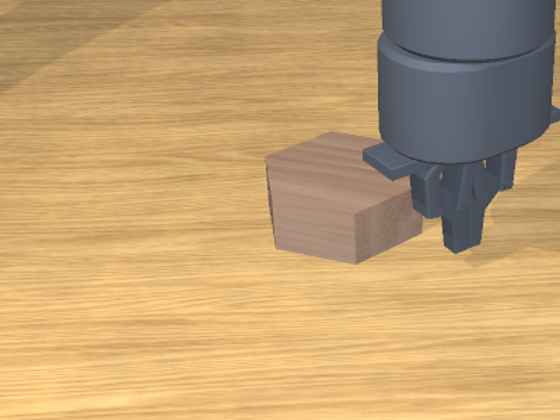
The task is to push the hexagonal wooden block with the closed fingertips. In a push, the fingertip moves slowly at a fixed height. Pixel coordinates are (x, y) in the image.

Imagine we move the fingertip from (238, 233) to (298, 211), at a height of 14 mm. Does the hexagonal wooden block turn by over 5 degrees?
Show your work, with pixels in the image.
In the image, it goes mostly right.
The center of mass is at (343, 194).
The push's line passes through the center of mass.
Pushing right, through the center of mass, slides it with almost no turn.
Answer: No
